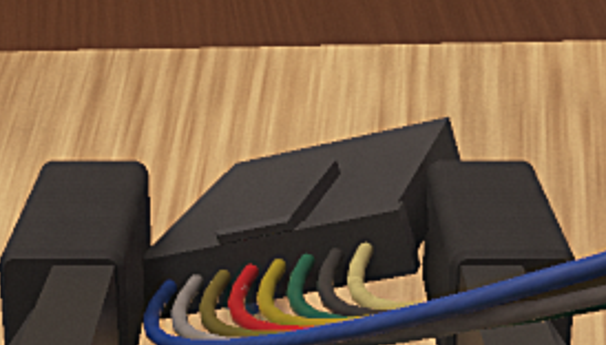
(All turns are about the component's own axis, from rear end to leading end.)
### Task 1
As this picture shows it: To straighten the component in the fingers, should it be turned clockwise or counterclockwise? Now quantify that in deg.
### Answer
Clockwise, 17 deg
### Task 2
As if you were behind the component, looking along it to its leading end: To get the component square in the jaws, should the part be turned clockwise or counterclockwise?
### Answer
Clockwise
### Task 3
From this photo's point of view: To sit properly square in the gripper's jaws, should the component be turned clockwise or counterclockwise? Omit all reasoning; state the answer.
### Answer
Clockwise
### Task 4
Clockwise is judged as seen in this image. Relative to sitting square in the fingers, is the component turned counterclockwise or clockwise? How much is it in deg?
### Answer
Counterclockwise, 17 deg
